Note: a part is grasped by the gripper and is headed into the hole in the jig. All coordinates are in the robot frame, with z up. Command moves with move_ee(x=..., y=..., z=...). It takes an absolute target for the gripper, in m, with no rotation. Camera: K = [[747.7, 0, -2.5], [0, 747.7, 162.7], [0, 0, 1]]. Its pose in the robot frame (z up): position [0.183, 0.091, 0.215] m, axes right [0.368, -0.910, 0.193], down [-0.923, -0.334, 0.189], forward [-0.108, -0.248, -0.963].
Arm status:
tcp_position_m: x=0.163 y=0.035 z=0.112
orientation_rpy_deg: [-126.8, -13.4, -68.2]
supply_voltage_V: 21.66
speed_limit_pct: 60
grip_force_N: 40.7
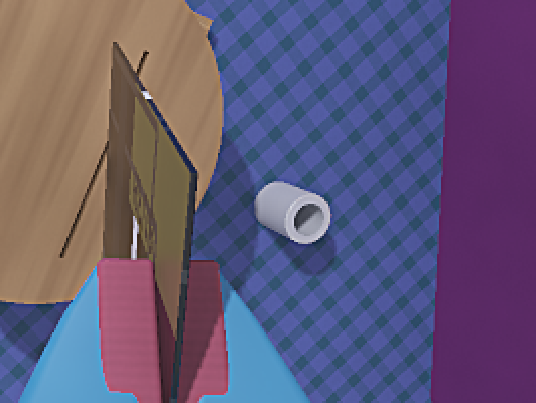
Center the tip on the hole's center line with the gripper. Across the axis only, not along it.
move_ee(x=0.162, y=0.033, z=0.112)
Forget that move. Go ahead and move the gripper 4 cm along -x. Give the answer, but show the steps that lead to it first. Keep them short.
Now at x=0.163 y=0.035 z=0.112
Move by x=-0.040 y=0.000 z=0.000
x: 0.163 - 0.040 = 0.123
y: 0.035 + 0.000 = 0.035
z: 0.112 + 0.000 = 0.112
Final answer: move_ee(x=0.123, y=0.035, z=0.112)
